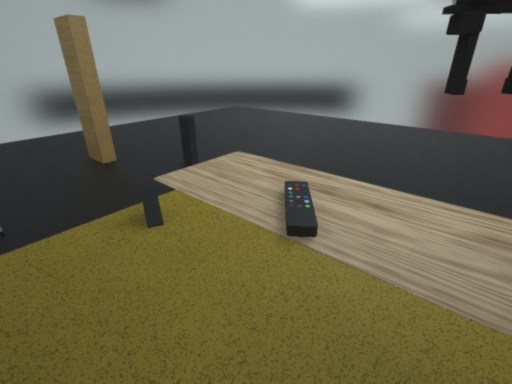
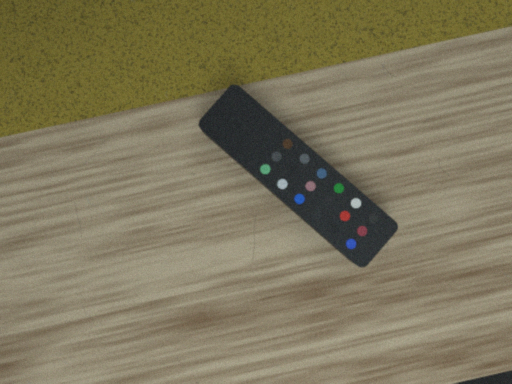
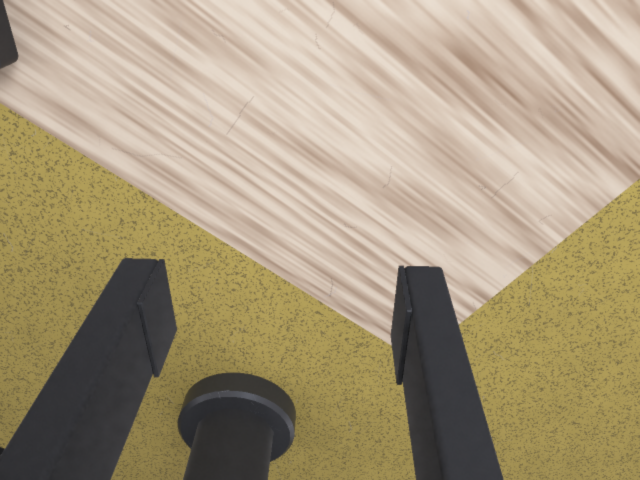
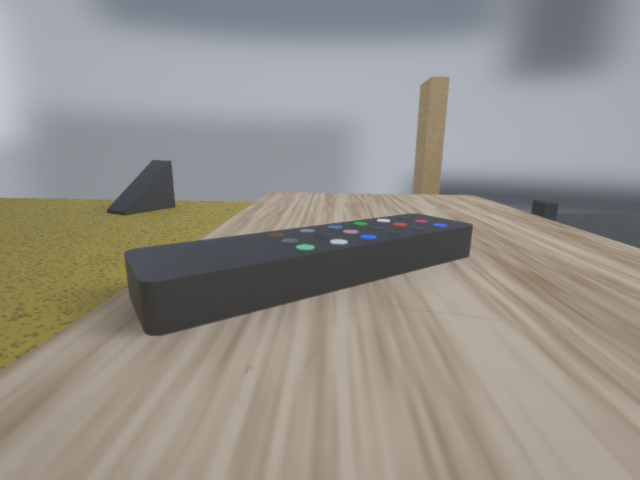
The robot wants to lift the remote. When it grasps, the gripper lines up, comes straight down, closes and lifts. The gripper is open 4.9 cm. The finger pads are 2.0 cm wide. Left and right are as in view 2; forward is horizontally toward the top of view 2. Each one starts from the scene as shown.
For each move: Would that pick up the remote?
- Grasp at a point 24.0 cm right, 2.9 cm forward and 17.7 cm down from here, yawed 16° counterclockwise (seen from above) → No
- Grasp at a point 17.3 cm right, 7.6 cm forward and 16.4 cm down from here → No
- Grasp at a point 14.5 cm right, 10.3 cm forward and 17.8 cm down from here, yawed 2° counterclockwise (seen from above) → Yes
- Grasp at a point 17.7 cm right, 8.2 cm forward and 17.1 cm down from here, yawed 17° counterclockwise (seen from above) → No
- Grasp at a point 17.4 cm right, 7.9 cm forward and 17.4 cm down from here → Yes
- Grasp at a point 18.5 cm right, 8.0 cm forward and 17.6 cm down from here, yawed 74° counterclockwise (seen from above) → No
